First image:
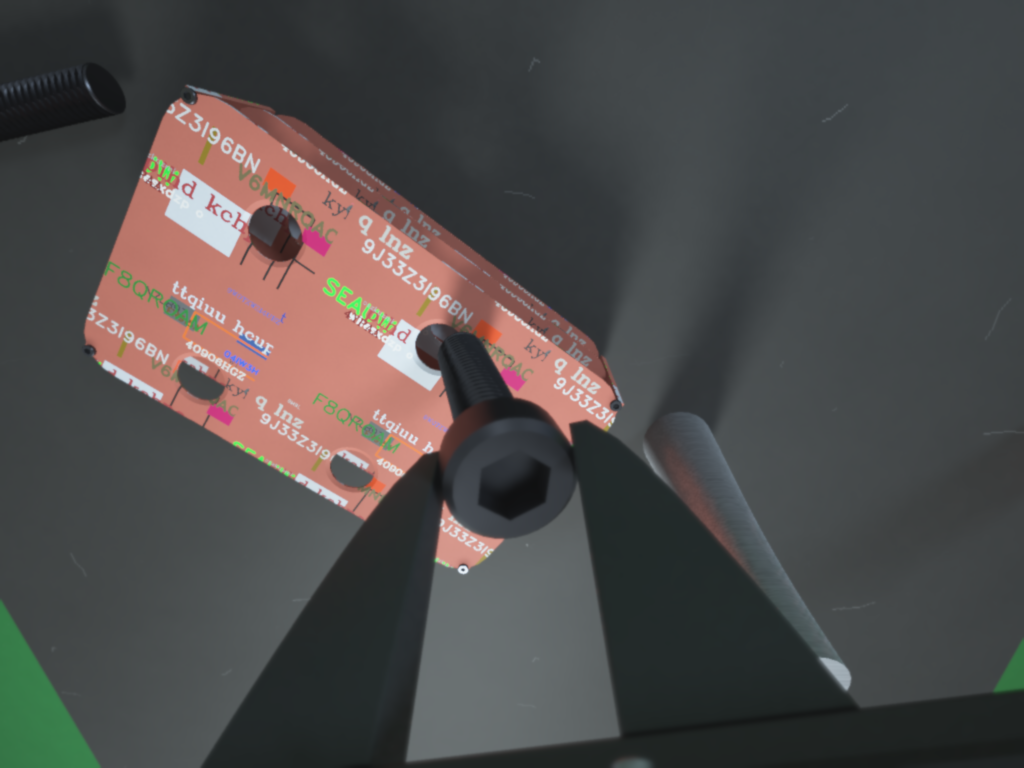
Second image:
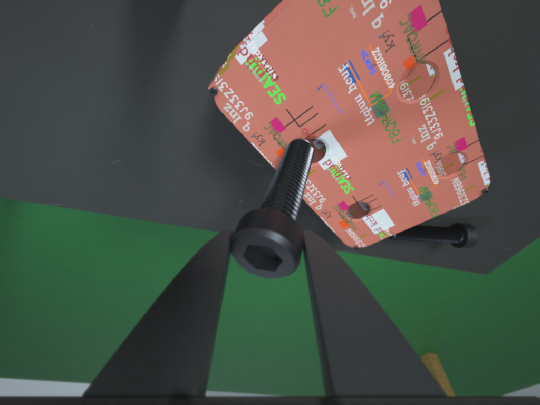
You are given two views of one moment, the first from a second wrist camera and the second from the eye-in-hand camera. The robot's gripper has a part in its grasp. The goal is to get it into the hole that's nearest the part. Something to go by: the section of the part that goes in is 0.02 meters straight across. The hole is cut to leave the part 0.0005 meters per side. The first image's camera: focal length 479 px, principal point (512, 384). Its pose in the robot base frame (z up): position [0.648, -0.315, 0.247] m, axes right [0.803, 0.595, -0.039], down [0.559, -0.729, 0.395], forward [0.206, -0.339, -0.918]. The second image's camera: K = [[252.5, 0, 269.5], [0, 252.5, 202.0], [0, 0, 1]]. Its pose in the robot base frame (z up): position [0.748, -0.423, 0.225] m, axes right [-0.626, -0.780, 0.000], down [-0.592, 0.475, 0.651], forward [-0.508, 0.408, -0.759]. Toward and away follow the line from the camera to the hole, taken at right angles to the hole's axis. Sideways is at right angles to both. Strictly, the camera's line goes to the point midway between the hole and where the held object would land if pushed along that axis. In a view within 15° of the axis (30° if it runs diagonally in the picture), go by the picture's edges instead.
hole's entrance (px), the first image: (439, 348)
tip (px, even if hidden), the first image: (461, 354)
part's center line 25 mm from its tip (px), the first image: (470, 375)
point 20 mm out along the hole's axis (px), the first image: (430, 365)
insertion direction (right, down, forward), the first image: [0.04, -0.39, 0.92]
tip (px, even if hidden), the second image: (300, 150)
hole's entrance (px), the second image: (312, 152)
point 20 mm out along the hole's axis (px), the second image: (315, 167)
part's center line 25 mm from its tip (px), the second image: (294, 168)
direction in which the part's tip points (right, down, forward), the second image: [0.25, -0.61, 0.75]
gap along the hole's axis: 4.2 mm
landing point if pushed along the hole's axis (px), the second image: (299, 147)
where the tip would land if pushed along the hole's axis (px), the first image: (463, 351)
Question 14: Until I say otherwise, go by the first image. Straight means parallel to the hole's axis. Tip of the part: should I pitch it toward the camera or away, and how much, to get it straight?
Toward, 9°
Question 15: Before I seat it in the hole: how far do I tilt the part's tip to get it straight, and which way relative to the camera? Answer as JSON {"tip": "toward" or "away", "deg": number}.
{"tip": "toward", "deg": 9}
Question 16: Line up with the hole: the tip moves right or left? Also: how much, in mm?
9.3 mm left
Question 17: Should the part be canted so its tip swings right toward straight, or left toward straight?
Right
